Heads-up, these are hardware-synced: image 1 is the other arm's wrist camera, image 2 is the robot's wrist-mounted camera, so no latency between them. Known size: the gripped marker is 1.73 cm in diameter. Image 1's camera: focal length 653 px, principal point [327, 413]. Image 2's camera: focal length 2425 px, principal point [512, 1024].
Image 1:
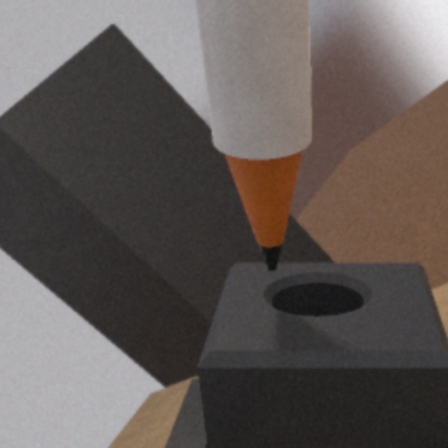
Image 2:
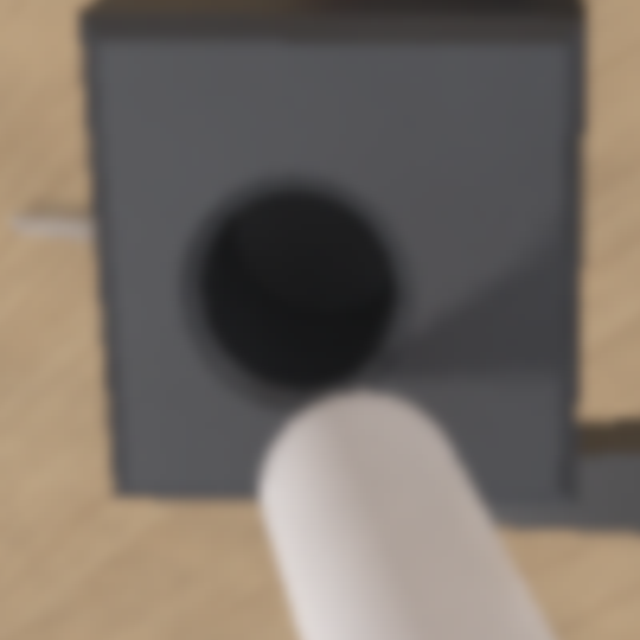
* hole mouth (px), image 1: [317, 293]
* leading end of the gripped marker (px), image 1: [272, 269]
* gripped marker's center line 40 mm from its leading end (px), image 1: [256, 54]
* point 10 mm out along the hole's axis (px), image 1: [317, 247]
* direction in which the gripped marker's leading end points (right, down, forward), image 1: [0.01, 0.71, 0.70]
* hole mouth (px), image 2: [297, 297]
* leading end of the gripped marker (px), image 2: [326, 408]
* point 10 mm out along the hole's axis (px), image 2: [289, 322]
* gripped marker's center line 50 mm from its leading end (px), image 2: [399, 583]
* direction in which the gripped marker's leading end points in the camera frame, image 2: [-0.18, -0.49, 0.85]
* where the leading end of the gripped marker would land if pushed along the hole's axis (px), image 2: [330, 390]
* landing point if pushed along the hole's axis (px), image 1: [273, 298]
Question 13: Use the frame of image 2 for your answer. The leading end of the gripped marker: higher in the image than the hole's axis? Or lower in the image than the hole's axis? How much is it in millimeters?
lower, 9.2 mm
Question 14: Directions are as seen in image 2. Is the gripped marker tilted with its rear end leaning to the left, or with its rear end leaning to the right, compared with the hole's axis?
right
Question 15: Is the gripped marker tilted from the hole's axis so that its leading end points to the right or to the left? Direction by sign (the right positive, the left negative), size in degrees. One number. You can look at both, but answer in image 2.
-11
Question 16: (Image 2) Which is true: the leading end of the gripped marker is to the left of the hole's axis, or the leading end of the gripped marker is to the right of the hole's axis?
right
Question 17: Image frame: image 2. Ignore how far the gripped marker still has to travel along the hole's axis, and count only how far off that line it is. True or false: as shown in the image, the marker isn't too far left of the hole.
True
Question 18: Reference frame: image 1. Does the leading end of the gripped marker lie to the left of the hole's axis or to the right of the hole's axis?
left
